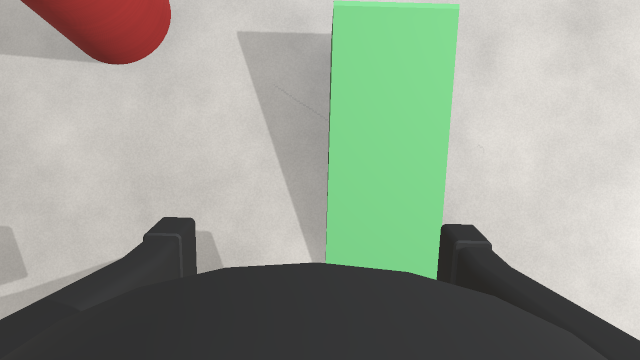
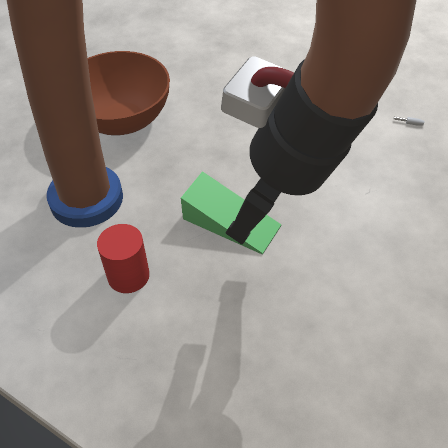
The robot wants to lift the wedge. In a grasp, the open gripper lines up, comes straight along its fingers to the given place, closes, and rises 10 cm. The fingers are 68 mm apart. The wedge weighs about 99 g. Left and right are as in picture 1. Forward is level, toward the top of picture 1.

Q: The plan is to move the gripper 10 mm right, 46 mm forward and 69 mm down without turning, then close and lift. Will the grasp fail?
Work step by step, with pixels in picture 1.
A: Open fingertips: (262, 141) and (418, 145)
Their height above the table: 7 mm
Way in: a finger hits the wedge at (443, 175).
Answer: Yes.

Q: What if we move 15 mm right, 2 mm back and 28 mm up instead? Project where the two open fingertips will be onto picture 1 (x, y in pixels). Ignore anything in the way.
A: (234, 265) and (537, 273)

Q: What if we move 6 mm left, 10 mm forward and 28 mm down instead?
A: (201, 221) and (399, 226)

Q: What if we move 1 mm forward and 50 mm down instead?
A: (228, 248) and (405, 252)

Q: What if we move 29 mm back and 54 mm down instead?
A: (229, 324) and (406, 329)

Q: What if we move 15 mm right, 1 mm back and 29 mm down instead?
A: (261, 254) and (460, 259)

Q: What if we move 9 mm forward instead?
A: (197, 219) and (436, 225)
